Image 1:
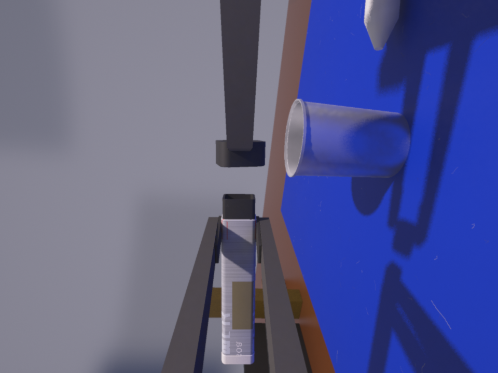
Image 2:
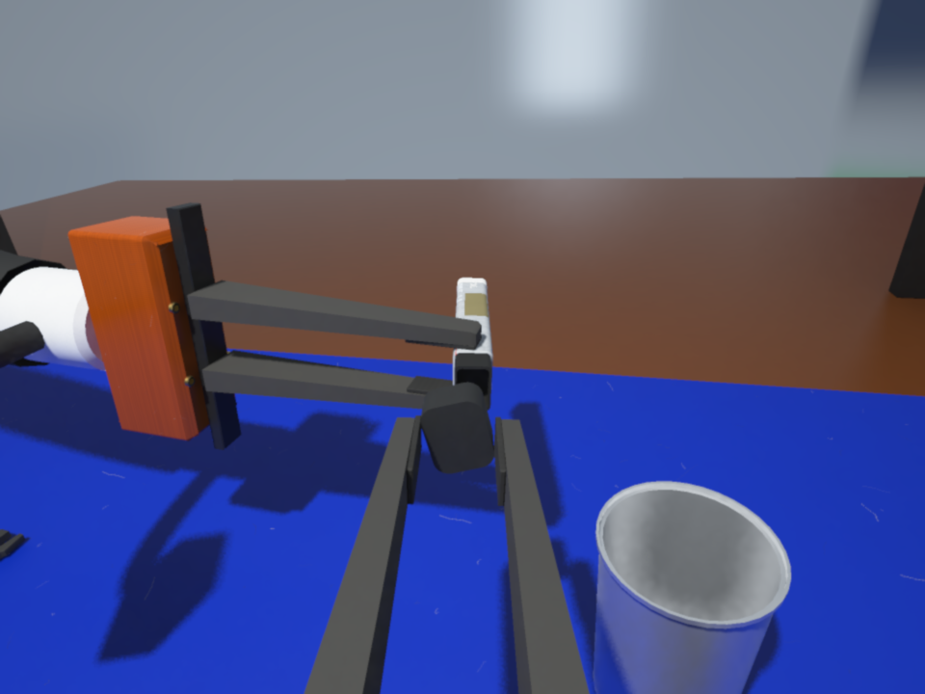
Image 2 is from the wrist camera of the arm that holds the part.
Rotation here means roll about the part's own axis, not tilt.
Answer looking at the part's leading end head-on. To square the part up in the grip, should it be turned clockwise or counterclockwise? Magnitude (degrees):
Counterclockwise, 15°
